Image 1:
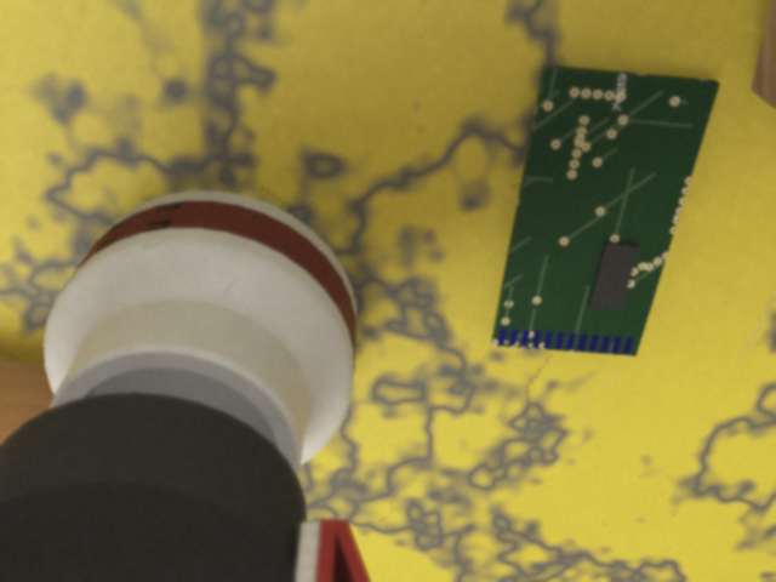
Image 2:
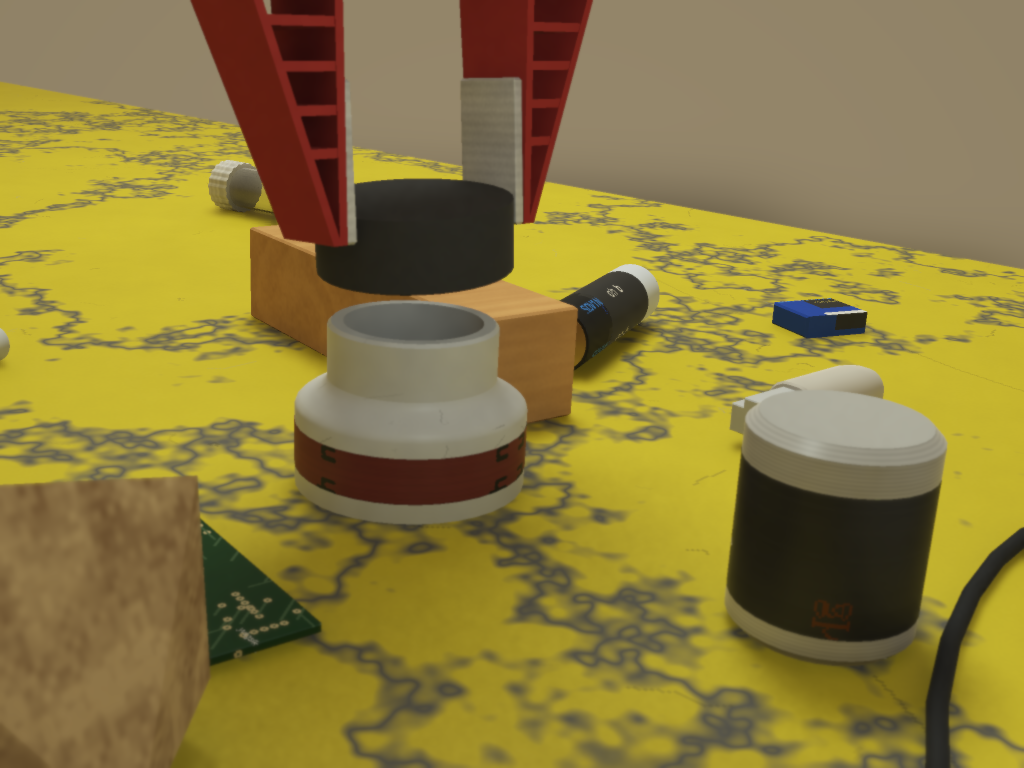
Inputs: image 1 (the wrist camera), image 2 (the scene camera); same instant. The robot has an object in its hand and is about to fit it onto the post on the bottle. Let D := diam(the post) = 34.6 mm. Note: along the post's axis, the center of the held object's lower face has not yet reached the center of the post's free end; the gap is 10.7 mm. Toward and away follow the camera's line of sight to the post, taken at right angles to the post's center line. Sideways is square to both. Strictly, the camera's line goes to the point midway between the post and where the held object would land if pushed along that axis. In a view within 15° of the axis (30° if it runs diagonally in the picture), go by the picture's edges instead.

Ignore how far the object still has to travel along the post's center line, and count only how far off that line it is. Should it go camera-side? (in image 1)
Yes.
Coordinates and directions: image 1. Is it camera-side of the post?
No.
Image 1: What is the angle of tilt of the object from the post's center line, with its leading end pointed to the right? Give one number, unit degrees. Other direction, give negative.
-3.9
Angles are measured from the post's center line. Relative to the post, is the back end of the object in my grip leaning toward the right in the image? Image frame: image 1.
Yes
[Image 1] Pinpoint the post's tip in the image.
(174, 451)
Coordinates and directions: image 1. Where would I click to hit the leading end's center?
(149, 515)
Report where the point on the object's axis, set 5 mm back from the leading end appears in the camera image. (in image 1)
(141, 547)
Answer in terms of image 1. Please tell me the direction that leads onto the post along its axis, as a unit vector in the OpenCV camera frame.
[0.00, -0.51, 0.86]
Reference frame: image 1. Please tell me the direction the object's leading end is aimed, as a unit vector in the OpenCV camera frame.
[-0.07, -0.51, 0.86]
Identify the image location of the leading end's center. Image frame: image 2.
(415, 267)
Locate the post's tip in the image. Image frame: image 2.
(414, 320)
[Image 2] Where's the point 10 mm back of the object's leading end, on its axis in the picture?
(414, 218)
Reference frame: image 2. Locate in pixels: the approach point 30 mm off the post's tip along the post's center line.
(418, 171)
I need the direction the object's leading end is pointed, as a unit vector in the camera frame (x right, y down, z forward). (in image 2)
[0.00, 0.94, 0.35]
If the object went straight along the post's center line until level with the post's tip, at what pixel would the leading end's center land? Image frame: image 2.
(414, 319)
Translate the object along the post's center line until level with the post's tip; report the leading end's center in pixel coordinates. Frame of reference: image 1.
(169, 456)
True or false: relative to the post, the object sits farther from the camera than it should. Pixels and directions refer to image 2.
True
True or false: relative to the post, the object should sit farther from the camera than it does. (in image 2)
False
